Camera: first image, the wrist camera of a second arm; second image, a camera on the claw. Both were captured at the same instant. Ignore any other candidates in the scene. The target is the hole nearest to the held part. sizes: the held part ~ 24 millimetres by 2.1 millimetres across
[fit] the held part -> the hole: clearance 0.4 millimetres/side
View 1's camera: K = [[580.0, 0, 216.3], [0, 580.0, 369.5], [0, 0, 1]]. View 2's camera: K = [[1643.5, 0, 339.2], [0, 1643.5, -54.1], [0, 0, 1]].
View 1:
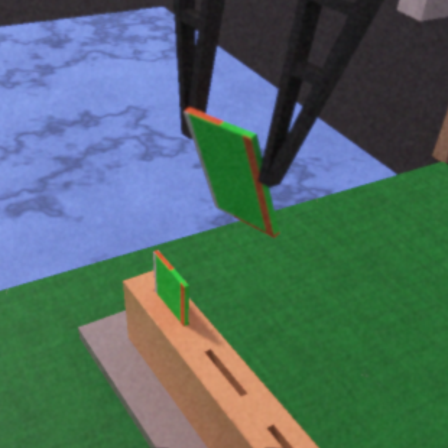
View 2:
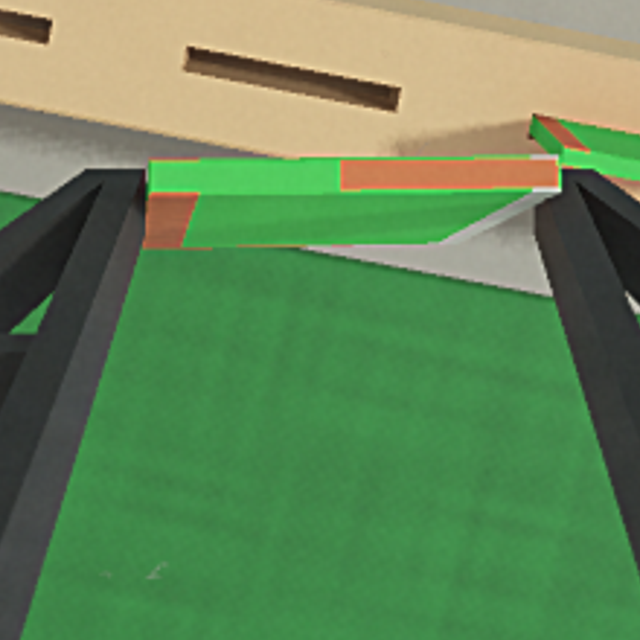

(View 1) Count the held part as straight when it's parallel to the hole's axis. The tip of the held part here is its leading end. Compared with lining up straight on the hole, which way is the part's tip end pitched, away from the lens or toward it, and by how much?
Away from the lens, 10°
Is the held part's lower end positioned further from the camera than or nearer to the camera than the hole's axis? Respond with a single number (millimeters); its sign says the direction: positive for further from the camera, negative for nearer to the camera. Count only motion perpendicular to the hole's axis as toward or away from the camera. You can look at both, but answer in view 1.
3.5
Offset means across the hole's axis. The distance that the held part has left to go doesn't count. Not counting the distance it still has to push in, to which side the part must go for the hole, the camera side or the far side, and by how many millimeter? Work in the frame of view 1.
To the camera side, 3.5 mm.
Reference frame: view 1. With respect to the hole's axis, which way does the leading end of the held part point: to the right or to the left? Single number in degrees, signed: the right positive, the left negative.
16
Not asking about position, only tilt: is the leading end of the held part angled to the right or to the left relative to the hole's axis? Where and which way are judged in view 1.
Right
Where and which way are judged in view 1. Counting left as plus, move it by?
2.1 mm
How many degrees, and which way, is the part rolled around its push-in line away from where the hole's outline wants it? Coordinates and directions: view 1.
11° counterclockwise.
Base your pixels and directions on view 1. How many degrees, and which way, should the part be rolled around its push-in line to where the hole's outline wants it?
11° clockwise.
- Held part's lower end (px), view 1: [246, 220]
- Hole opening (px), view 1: [225, 372]
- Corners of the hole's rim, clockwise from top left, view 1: [204, 351], [210, 348], [248, 393], [240, 396]
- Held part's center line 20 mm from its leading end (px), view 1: [230, 162]
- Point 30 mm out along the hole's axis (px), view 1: [230, 310]
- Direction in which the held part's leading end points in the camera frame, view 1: [0.25, 0.53, 0.81]
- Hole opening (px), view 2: [291, 79]
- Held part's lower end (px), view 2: [301, 232]
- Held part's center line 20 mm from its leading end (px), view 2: [333, 200]
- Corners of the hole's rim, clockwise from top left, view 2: [186, 45], [401, 87], [396, 113], [181, 71]
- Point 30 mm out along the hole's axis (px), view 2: [291, 118]
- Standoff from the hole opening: 61.5 mm
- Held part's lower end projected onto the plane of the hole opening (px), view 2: [298, 114]
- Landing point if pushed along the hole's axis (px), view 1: [231, 365]
